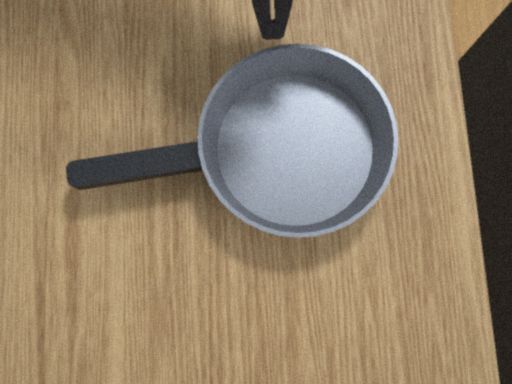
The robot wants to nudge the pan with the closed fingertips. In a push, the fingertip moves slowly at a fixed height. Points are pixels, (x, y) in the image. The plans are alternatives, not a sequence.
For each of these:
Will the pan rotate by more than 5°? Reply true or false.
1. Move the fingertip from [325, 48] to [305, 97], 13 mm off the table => false
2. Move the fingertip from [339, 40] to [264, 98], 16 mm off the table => true
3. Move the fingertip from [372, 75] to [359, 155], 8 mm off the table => true
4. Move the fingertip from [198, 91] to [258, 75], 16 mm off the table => true
